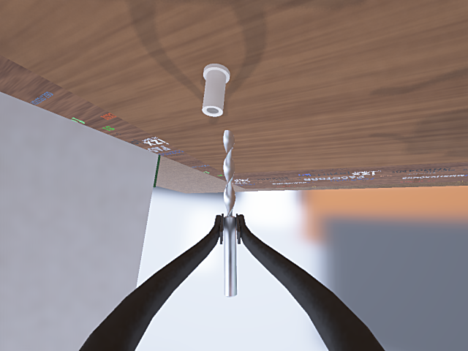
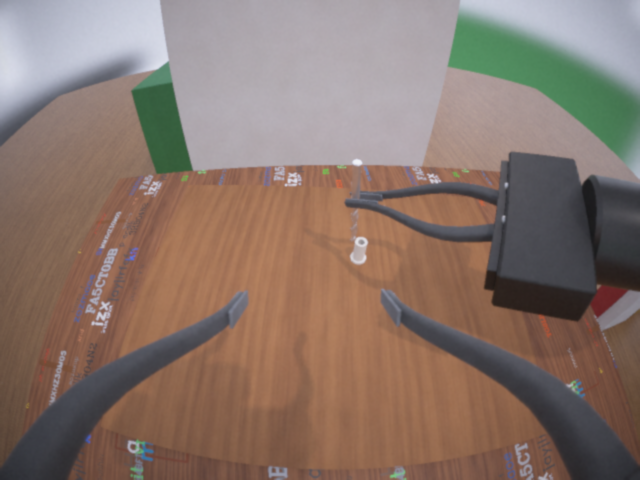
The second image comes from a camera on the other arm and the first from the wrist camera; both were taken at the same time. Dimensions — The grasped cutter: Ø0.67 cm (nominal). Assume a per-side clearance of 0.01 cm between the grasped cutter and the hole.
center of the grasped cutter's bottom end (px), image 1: (228, 131)
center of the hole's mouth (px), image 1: (212, 111)
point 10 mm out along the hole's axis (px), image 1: (210, 127)
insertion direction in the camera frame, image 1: [0.08, -0.97, 0.24]
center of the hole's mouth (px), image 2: (361, 241)
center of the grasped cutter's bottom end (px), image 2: (353, 239)
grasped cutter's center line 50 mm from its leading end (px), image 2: (355, 200)
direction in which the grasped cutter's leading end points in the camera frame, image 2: [0.05, 0.62, 0.78]
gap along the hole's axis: 9.3 mm
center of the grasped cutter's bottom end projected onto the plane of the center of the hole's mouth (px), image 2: (351, 246)
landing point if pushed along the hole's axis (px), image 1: (230, 117)
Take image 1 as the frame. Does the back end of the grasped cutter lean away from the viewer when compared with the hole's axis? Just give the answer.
yes
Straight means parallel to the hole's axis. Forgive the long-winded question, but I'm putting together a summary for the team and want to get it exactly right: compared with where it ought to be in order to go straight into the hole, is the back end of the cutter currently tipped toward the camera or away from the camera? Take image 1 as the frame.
Away
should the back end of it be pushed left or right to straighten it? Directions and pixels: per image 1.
left
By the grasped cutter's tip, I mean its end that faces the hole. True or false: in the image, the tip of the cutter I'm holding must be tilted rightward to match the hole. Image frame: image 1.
True
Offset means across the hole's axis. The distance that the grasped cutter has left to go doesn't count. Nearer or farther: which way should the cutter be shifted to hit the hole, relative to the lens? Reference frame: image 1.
Nearer
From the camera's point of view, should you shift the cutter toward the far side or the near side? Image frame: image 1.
The near side
